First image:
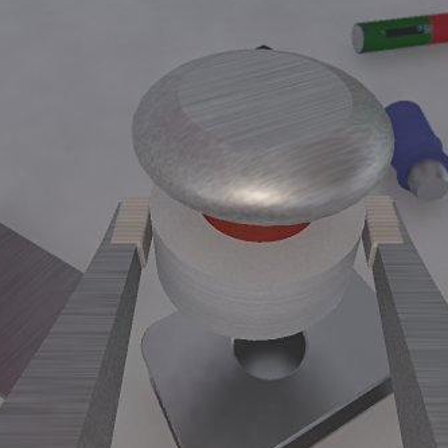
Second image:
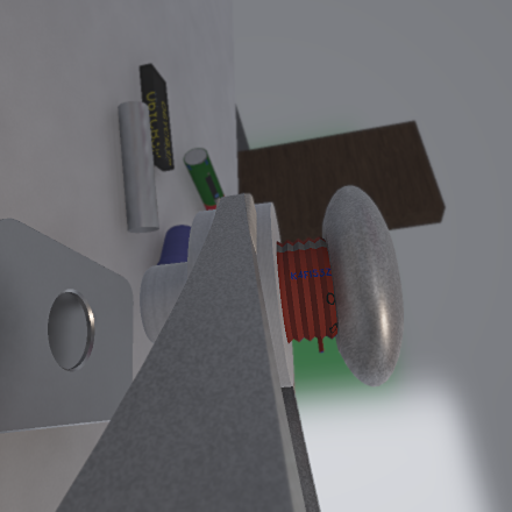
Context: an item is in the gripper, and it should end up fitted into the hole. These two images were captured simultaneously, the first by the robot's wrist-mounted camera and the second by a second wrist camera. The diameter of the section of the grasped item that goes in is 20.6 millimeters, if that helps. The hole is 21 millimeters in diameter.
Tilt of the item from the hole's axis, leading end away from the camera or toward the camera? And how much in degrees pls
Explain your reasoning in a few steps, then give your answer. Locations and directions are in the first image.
Leading end at [251, 290]
50 mm back along its center line: [262, 136]
If it were straight, that would be at [249, 139]
The difference has a component of 2.9 px away from the camera
At about 3.23 px/mm, that's 2.9 / 3.23 = 0.9 mm
Its tail end leans asin(0.9 / 50) = 1° that way, so its leading end points toward the camera
So: 1° toward
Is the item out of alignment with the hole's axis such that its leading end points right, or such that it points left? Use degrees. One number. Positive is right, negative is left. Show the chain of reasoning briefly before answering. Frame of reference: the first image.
Leading end at [251, 290]
50 mm back along its center line: [262, 136]
If it were straight, that would be at [249, 139]
The difference has a component of 13.0 px right
At about 5.16 px/mm, that's 13.0 / 5.16 = 2.5 mm
Its tail end leans asin(2.5 / 50) = 3° that way, so its leading end points left
So: -3
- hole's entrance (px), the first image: [269, 342]
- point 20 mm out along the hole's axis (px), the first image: [270, 302]
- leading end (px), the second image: [153, 305]
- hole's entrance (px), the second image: [73, 329]
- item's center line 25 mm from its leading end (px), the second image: [248, 295]
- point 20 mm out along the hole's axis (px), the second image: [141, 320]
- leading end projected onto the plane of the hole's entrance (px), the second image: [64, 317]
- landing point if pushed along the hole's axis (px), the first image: [252, 341]
